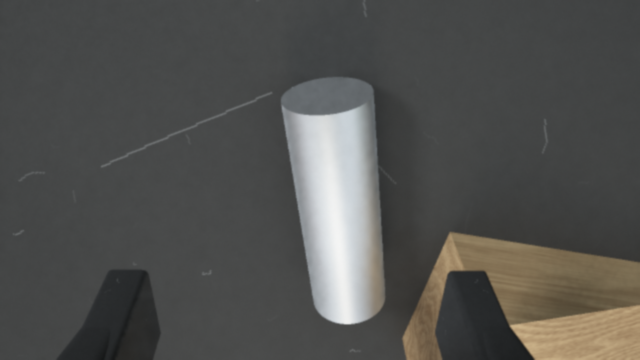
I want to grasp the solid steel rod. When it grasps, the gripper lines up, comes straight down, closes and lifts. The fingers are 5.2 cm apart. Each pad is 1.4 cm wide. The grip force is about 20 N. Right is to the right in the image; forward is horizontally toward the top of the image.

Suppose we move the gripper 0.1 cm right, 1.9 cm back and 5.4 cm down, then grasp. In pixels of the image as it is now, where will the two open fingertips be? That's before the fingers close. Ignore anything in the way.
(217, 210) and (395, 211)

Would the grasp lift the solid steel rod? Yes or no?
Yes

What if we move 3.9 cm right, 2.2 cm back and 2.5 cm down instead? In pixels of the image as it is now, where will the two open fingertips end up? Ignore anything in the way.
(353, 289) and (560, 289)

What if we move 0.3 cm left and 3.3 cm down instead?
(177, 199) and (397, 200)
